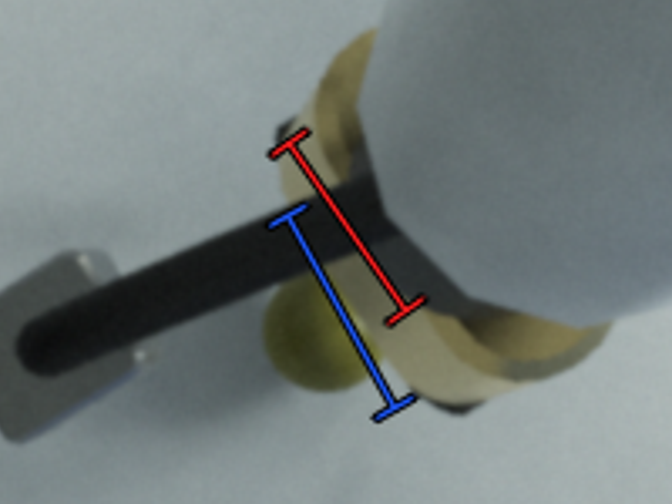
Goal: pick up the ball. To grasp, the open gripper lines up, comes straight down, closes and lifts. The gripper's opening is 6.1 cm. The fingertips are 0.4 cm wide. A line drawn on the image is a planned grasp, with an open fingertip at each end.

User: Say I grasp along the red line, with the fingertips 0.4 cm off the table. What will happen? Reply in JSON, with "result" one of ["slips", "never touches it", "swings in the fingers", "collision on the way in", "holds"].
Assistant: {"result": "never touches it"}
